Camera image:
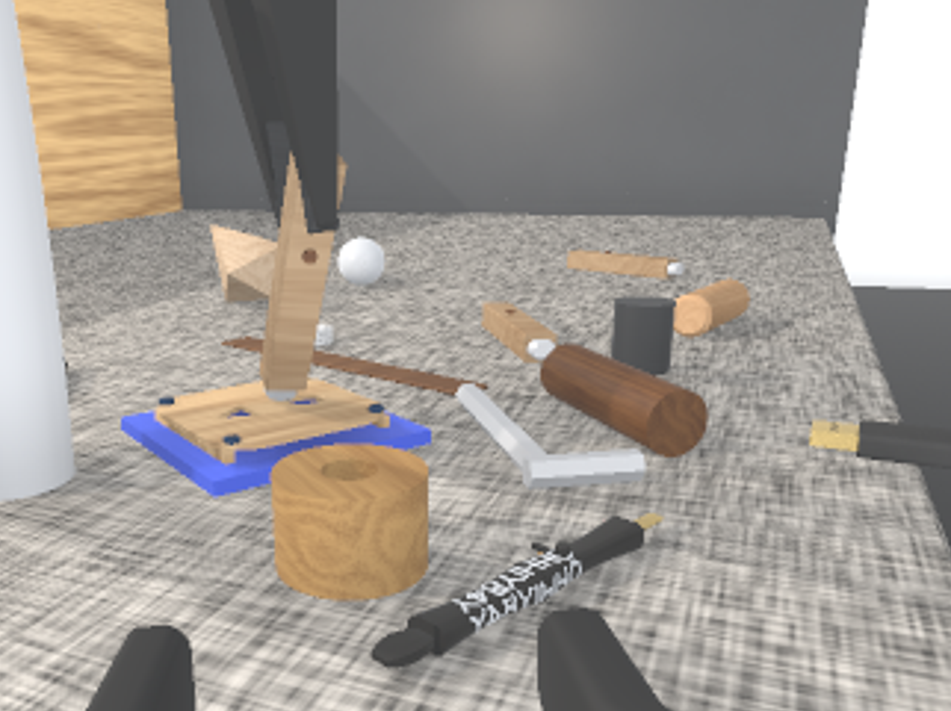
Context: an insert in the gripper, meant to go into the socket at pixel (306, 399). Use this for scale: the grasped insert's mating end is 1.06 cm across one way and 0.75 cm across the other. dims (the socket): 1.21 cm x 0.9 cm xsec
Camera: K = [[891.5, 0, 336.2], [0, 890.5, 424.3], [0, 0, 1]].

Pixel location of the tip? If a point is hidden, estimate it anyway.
(280, 394)
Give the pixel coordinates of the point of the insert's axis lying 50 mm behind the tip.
(303, 251)
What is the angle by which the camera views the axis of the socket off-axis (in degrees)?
73.8°
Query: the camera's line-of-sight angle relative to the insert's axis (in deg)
56.6°
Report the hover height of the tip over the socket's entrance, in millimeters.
1.4 mm
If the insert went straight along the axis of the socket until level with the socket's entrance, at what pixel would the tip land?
(280, 399)
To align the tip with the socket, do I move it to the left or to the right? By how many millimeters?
Right, 8.4 mm
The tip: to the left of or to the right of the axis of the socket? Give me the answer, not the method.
Left
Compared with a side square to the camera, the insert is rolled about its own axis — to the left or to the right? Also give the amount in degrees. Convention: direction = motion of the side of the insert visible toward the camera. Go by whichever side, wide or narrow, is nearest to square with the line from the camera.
Can't tell exactly from this view: probably between 3.0° left and 39.0° right. A closer look or another angle would help.
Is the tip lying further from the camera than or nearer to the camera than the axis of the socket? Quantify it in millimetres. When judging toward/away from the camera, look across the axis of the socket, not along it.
Hard to tell from this view: somewhere between 10.0 mm nearer and 4.0 mm further. A closer look or another angle would help.
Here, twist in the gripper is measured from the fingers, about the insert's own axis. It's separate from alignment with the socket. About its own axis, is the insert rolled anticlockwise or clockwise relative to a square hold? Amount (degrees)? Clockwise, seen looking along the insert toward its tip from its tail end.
Can't tell exactly from this view: probably between 5.0° clockwise and 37.0° anticlockwise. I'd look again from closer, or from another side.
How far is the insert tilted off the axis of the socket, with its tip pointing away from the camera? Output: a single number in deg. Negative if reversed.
+18.0
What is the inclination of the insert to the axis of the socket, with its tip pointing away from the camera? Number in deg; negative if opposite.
+18.0
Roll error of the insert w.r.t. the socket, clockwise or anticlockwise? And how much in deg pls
Hard to tell from this view: probably between 49.0° clockwise and 8.0° clockwise. I'd look again from closer, or from another side.
